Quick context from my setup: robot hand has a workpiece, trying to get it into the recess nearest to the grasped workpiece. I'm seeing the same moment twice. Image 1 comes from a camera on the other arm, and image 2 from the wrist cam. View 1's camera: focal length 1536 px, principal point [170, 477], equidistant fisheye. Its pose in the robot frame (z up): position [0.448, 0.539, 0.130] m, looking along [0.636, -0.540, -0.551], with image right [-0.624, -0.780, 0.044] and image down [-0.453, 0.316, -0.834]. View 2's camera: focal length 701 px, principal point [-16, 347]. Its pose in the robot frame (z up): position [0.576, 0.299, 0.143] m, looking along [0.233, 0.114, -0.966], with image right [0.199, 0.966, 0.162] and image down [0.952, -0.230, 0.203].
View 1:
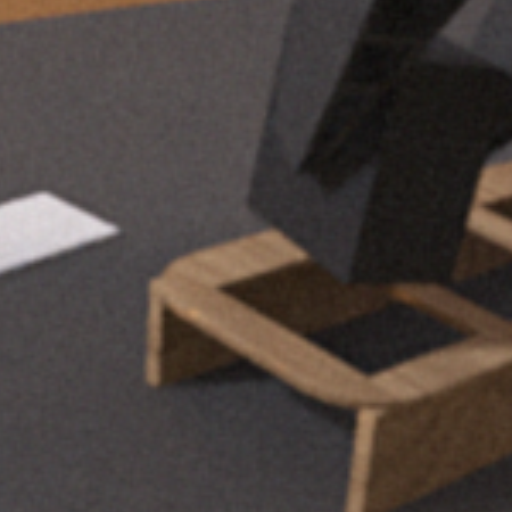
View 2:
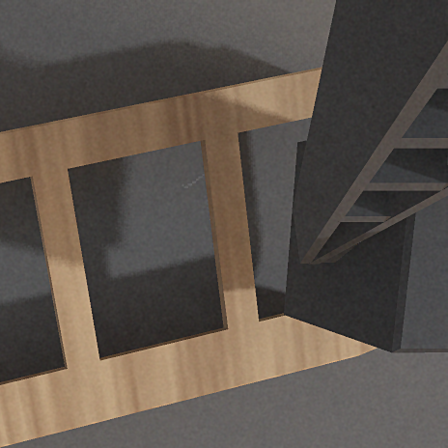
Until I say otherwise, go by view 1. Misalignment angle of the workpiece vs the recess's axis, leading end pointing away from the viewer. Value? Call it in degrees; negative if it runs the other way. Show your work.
Leading end at [345, 246]
20 mm back along its center line: [376, 126]
If it were straight, that would be at [357, 126]
The difference has a component of 3.7 px away from the viewer
At about 2.22 px/mm, that's 3.7 / 2.22 = 1.7 mm
Its rear end leans asin(1.7 / 20) = 5° that way, so its leading end points toward the viewer
Answer: -5
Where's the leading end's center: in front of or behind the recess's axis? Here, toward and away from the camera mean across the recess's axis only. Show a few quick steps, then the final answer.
View 1: leading end at [345, 246], recess at [346, 309]
View 2: leading end at [346, 230], recess at [312, 215]
Let g be the gap along the axis, d the offset away from view 1's camera, and s the offset to the right in view 1
s ≈ -1.3 mm
In view 1 it looks 9.8 mm out along the axis: 0.89 g + 0.45 d = 9.8
In view 2 it looks 2.3 mm across the axis (down is positive): 0.83 d - 0.55 s = 2.3
Solving: g = 10.0 mm, d = 1.9 mm
Answer: Behind
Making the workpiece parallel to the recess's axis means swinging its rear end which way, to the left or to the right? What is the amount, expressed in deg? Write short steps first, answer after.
Leading end at [345, 246]
20 mm back along its center line: [376, 126]
If it were straight, that would be at [357, 126]
The difference has a component of 18.5 px to the right
At about 6.62 px/mm, that's 18.5 / 6.62 = 2.8 mm
Its rear end leans asin(2.8 / 20) = 8° that way, so its leading end points to the left
Answer: Left, 8°
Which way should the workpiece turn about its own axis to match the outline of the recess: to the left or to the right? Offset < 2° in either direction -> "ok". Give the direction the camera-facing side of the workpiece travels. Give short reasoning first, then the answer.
Across its leading end, its midline runs from [296, 246] to [392, 246]
Matched to the recess, that would run from [303, 251] to [385, 241]
So it's rolled about 11° to the left
Answer: Right
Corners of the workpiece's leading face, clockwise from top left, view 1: [250, 210], [344, 211], [443, 284], [345, 285]
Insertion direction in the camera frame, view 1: [-0.04, 0.83, 0.55]
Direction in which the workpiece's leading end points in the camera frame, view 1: [-0.19, 0.85, 0.49]
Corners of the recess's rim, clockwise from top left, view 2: [237, 132], [367, 105], [380, 292], [258, 321]
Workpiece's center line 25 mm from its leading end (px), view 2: [436, 235]
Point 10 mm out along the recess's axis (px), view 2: [347, 217]
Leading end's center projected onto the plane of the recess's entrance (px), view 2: [310, 228]
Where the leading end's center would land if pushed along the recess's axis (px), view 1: [339, 303]
